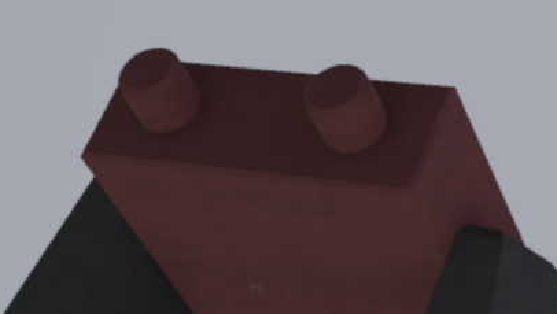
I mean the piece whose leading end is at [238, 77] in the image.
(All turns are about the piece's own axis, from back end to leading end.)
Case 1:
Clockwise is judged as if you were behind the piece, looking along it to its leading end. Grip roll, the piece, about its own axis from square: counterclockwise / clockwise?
clockwise

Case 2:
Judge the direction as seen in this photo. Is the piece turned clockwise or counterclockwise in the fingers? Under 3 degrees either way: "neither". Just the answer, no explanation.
counterclockwise
